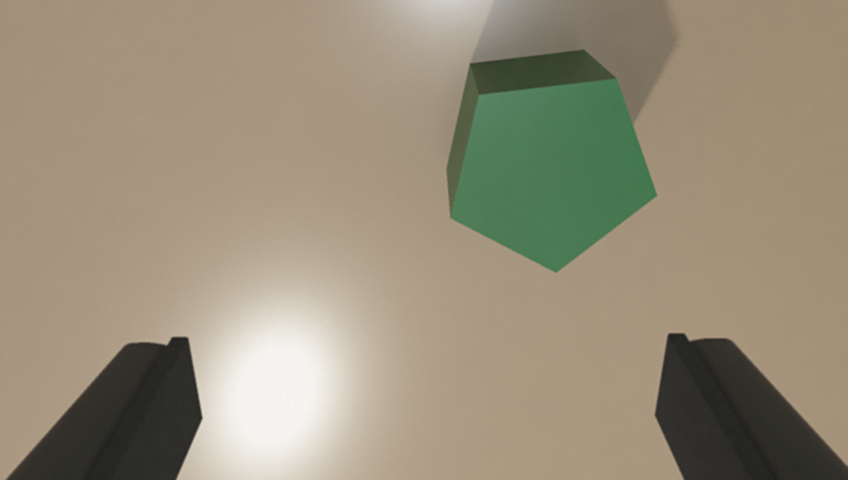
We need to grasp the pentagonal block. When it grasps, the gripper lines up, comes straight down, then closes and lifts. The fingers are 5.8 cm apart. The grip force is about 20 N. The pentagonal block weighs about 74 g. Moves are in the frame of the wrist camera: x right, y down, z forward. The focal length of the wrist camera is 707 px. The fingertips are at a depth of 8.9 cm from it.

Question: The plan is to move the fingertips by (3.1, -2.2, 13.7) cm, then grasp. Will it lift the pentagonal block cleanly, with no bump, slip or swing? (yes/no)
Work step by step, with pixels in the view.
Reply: Open fingertips: (430, 223) and (612, 222)
Their height above the table: 1.0 cm
Way in: clear.
The fingers overlap it by 3.0 cm from their tips.
They only catch its edge, so the first finger pushes it aside.
Answer: no
